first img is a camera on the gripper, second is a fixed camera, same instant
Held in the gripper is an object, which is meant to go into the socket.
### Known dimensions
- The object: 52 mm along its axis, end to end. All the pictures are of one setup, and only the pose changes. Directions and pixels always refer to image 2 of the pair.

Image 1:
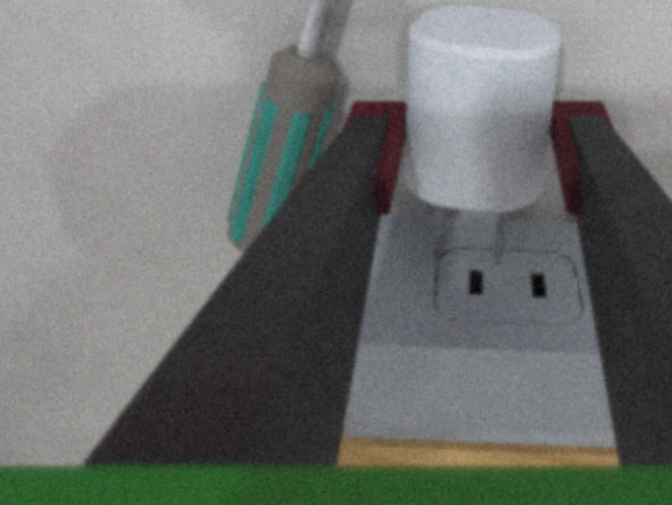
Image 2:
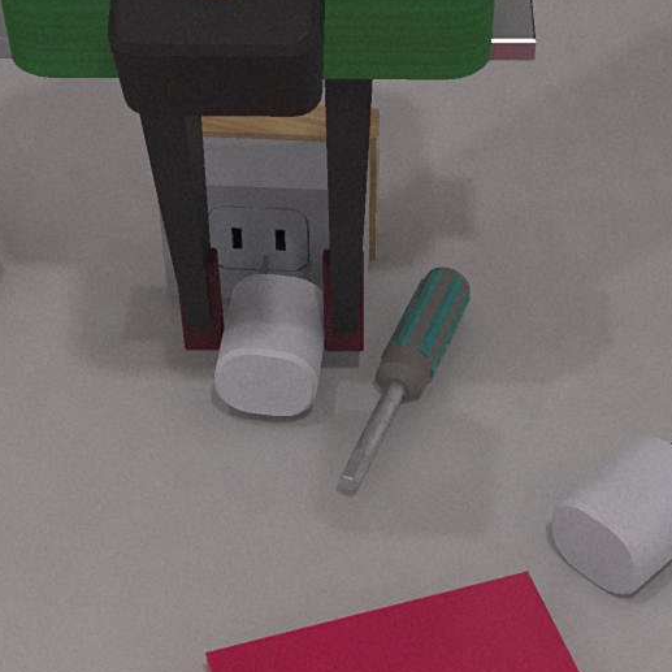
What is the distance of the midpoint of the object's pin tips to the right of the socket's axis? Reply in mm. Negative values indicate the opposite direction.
10

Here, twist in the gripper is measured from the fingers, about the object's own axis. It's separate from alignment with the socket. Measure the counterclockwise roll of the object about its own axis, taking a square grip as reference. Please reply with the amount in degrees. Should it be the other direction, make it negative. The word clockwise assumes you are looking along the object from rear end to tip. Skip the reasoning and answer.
-5.5

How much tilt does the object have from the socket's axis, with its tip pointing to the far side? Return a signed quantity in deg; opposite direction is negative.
0.2

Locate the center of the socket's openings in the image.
[258, 239]

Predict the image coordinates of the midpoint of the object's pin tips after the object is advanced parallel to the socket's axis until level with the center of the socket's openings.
[287, 264]

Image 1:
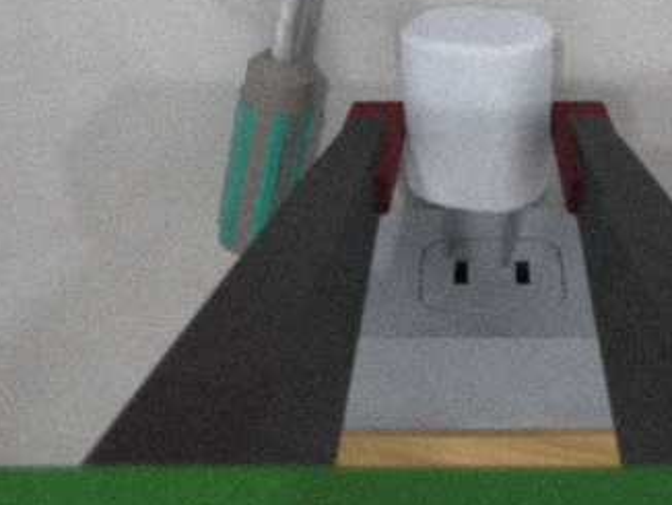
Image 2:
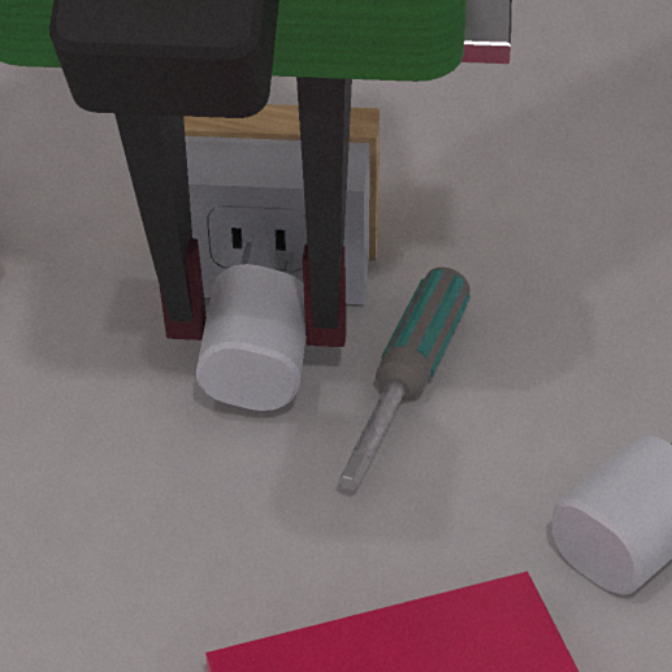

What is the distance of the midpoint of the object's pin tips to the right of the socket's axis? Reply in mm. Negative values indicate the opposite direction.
3

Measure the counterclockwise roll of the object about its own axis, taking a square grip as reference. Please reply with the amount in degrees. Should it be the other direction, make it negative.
-16.3

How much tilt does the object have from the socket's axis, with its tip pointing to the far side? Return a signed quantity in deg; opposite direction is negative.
-1.9

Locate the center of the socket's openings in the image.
[258, 239]

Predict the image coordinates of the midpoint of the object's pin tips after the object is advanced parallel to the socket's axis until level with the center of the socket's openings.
[268, 253]

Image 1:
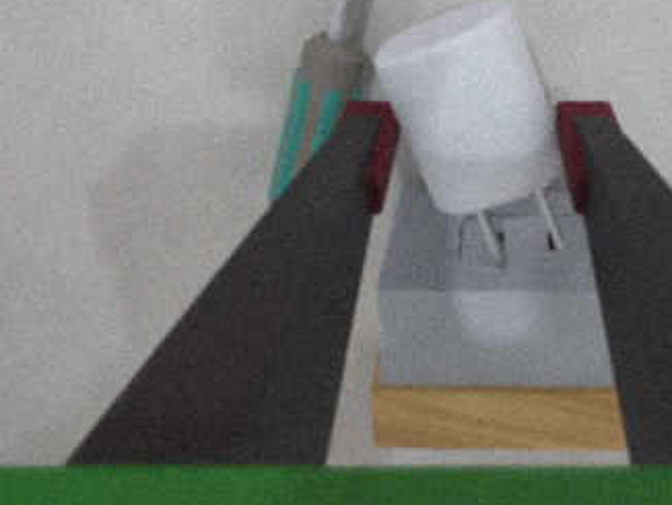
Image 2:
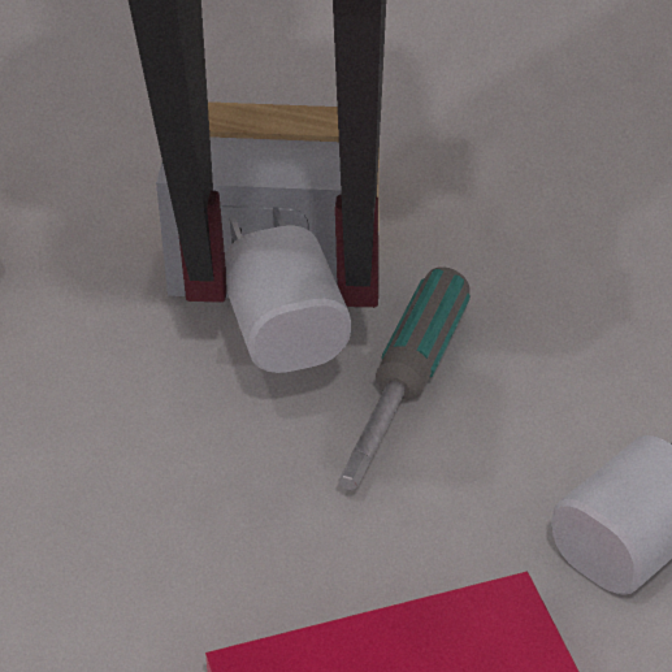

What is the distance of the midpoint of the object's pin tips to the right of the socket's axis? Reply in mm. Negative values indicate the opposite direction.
-2

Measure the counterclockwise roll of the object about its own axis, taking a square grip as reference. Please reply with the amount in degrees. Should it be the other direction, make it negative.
-0.3

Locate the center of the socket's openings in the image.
[258, 239]

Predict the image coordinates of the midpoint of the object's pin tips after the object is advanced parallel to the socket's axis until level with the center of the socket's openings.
[255, 213]
